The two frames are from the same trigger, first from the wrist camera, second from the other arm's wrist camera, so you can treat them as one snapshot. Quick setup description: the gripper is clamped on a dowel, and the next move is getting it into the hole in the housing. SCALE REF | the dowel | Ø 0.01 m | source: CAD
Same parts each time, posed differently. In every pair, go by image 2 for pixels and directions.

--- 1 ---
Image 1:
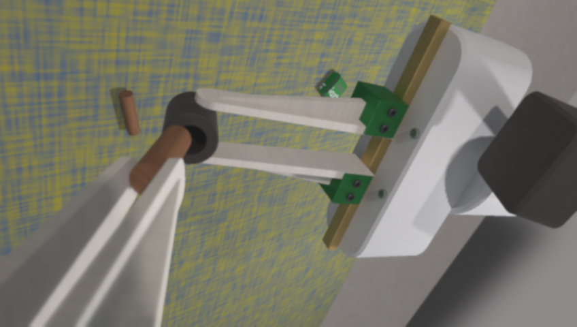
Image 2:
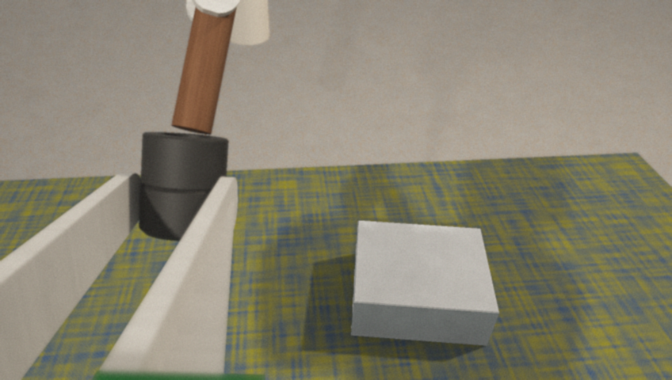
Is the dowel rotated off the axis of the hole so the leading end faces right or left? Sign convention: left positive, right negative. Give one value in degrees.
8.1

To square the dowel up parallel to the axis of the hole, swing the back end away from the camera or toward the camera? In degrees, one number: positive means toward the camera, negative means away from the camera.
8.9

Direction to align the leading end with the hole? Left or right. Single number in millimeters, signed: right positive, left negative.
-1
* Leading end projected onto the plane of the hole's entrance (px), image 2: (191, 134)
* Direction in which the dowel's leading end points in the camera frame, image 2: [-0.18, 0.98, -0.04]
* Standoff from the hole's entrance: 1 mm

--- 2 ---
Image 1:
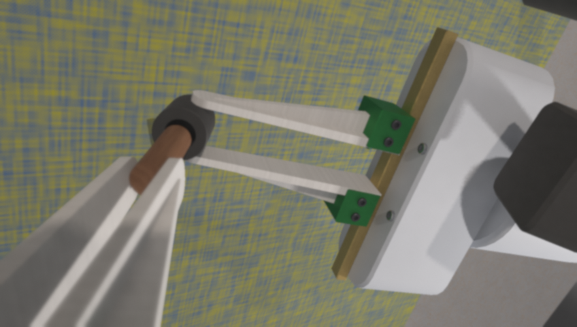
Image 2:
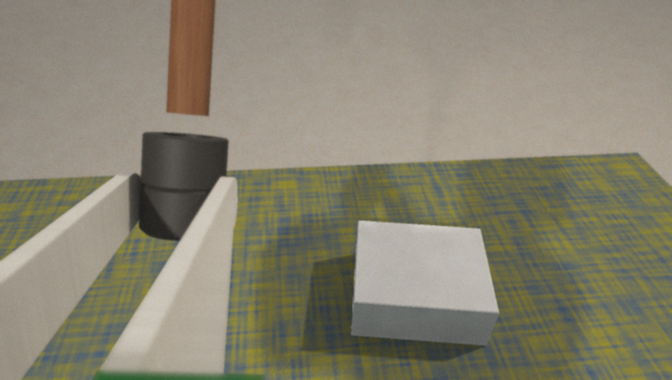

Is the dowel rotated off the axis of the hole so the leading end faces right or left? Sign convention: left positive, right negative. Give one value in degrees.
0.0

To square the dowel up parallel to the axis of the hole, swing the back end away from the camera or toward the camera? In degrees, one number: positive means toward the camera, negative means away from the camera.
0.0

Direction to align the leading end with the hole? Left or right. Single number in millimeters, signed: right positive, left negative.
0
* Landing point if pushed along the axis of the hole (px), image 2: (186, 135)
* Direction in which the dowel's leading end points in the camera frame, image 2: [-0.10, 0.98, 0.15]
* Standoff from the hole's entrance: 5 mm
